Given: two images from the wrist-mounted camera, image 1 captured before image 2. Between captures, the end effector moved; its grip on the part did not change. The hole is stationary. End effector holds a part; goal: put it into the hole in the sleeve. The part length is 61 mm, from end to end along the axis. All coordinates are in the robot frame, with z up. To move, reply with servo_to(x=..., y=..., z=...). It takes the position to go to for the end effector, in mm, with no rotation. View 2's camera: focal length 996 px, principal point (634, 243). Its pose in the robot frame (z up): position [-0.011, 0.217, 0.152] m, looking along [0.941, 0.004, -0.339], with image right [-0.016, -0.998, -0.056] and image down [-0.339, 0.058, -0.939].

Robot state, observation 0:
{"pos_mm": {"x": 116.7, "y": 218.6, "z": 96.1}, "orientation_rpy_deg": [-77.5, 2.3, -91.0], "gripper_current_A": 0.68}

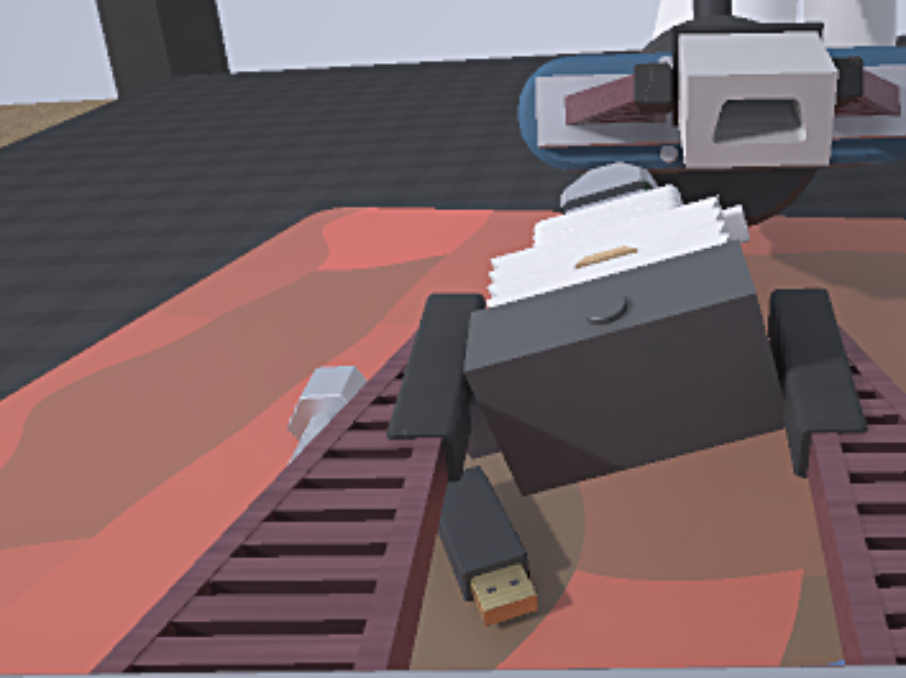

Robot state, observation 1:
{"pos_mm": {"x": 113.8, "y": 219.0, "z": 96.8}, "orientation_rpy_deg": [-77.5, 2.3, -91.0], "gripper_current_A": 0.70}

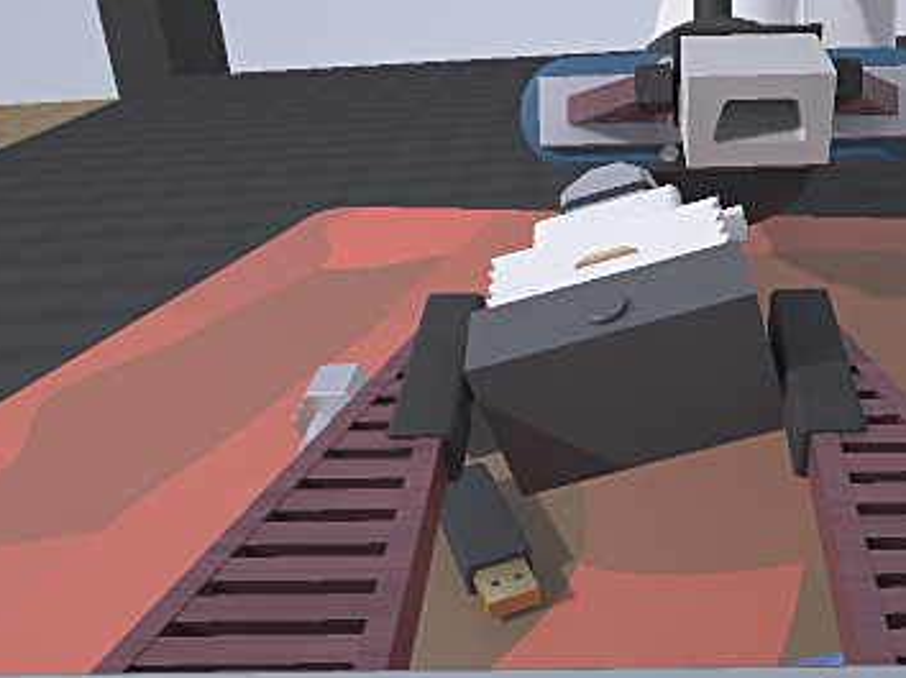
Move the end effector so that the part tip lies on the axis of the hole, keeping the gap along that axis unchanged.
servo_to(x=114.6, y=189.1, z=92.9)

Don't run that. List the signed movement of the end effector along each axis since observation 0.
{"x": -2.9, "y": 0.4, "z": 0.7}

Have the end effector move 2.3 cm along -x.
servo_to(x=90.8, y=219.0, z=96.8)
